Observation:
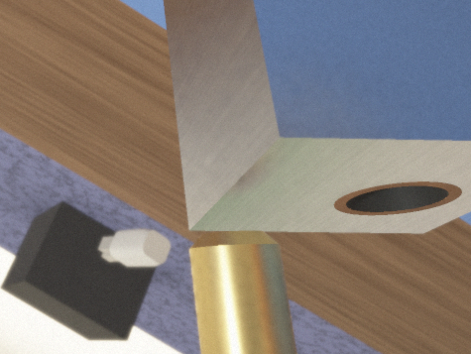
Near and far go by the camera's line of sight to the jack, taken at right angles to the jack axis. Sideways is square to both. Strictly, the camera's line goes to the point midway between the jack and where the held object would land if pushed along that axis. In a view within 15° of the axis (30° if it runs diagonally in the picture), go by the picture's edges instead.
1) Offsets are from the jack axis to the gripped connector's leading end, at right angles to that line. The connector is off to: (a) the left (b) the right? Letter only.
a
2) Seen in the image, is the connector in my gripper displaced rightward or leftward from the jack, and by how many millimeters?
Leftward, 15.2 mm
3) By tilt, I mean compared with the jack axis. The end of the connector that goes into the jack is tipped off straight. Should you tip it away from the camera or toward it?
away
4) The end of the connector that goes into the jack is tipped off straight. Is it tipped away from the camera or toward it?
toward
